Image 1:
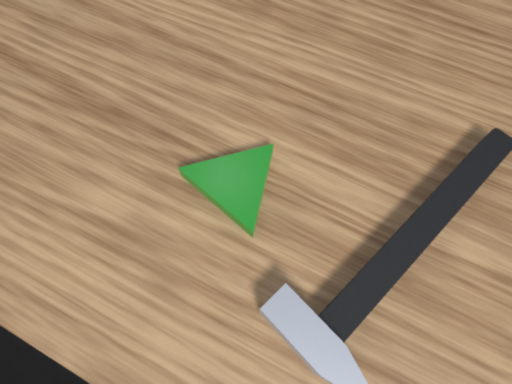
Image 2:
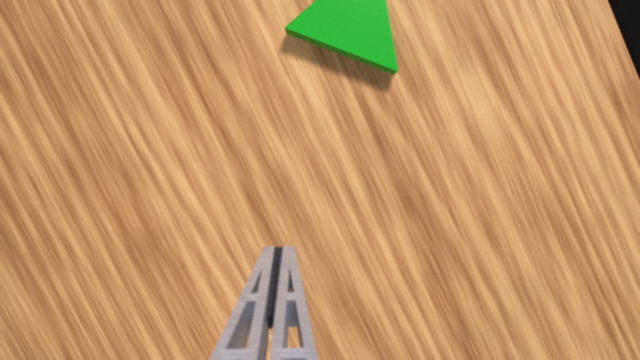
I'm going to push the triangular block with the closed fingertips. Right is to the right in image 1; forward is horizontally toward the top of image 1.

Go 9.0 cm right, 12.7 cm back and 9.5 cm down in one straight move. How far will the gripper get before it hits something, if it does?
All the way
